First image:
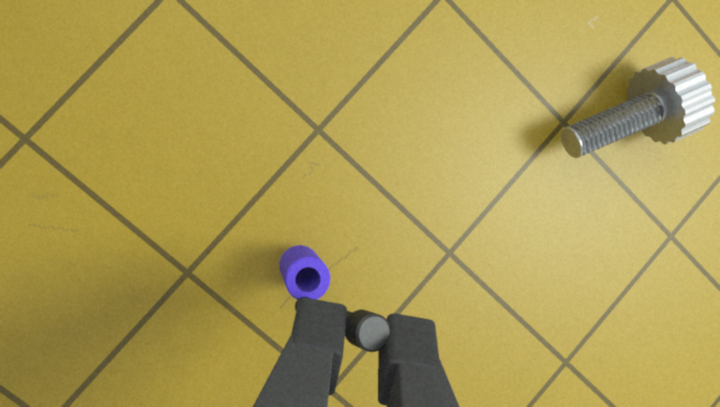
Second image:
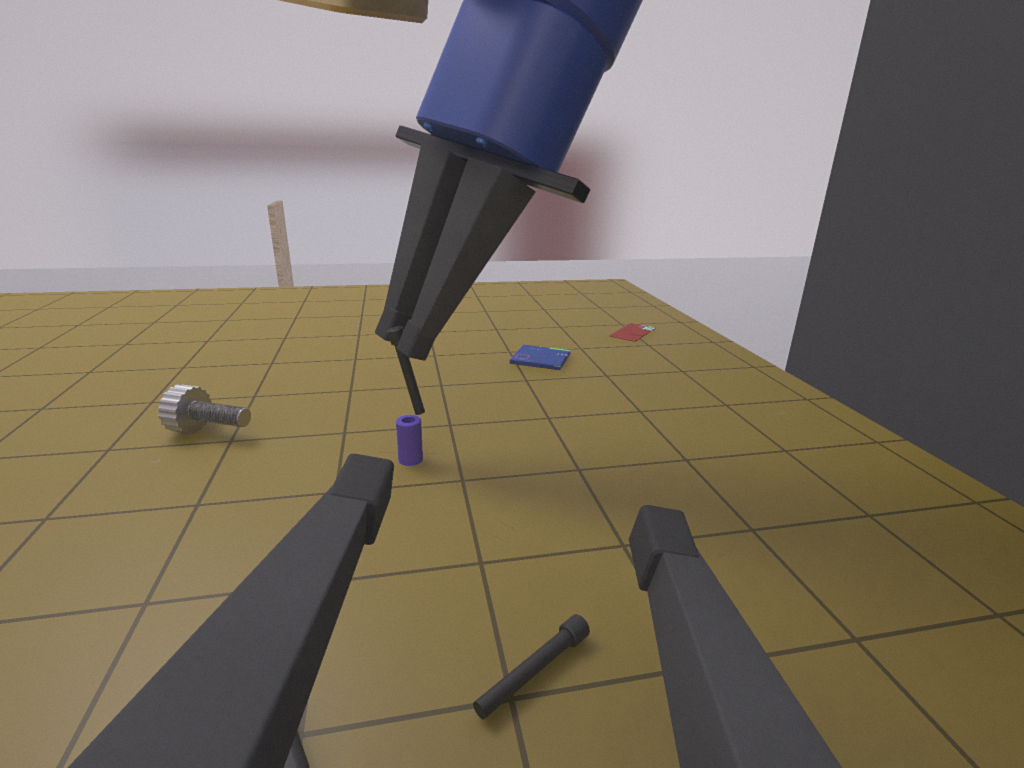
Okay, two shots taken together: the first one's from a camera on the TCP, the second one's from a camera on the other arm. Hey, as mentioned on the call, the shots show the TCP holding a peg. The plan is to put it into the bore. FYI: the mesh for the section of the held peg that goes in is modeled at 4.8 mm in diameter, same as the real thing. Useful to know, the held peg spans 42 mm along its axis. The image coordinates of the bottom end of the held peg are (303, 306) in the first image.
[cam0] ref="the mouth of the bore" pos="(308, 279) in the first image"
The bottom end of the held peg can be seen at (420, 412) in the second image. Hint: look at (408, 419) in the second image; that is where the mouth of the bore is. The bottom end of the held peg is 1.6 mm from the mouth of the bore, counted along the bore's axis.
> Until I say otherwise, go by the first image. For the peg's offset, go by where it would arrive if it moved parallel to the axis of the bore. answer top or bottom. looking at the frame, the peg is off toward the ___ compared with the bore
bottom
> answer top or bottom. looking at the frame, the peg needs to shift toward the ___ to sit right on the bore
top
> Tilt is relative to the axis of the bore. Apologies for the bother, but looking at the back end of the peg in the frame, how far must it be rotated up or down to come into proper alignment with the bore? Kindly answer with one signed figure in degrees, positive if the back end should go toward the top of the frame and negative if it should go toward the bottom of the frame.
-6.0°
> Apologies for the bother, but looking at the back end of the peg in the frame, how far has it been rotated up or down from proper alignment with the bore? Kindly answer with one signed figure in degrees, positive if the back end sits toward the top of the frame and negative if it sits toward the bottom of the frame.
+6.0°
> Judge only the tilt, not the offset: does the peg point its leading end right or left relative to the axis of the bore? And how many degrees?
12.4° left
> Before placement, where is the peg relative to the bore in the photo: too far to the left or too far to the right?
It's too far to the left.
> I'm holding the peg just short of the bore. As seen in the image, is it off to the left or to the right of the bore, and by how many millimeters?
To the left, 1 mm
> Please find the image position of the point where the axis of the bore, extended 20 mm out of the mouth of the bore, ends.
(318, 297)
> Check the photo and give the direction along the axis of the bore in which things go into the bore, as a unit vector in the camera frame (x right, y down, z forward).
[-0.20, -0.08, 0.98]
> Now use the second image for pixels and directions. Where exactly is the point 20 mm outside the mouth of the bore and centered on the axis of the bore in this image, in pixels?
(406, 379)
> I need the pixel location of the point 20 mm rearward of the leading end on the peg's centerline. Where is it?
(408, 373)
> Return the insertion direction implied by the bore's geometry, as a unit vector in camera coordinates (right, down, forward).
[-0.02, 0.92, 0.39]
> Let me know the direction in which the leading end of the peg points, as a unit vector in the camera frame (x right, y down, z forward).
[0.21, 0.91, 0.35]
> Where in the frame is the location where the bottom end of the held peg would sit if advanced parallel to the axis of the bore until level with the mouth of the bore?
(420, 415)
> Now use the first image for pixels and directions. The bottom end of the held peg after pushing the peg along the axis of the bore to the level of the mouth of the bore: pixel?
(303, 304)
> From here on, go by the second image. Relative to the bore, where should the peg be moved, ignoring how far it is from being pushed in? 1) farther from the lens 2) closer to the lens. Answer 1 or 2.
2
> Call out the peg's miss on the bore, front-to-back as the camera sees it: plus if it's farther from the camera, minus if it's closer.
+4 mm
